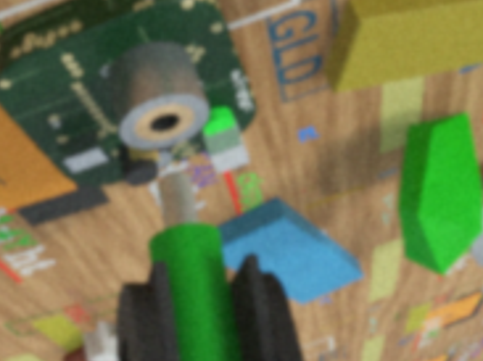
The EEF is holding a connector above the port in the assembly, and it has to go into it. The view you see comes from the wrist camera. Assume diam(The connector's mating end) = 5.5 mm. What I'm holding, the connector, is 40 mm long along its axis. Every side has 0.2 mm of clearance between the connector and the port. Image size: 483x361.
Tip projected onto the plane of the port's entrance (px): (150, 98)
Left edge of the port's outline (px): (148, 127)

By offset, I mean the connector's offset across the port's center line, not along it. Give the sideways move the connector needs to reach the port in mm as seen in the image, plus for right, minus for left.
+1 mm

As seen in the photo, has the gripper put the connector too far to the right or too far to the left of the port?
It has put it too far to the left.
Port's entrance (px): (164, 122)

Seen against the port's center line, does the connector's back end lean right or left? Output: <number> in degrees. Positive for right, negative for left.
-5

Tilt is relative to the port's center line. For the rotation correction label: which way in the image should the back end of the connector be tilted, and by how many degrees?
Right, 5°
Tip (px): (173, 177)
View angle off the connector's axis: 61°

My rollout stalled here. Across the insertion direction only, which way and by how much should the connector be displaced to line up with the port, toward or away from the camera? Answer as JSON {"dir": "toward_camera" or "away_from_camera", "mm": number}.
{"dir": "away_from_camera", "mm": 9}
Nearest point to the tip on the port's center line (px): (186, 198)
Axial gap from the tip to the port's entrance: 16 mm
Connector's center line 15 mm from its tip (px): (187, 263)
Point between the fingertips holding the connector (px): (191, 285)
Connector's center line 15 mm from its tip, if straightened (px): (196, 262)
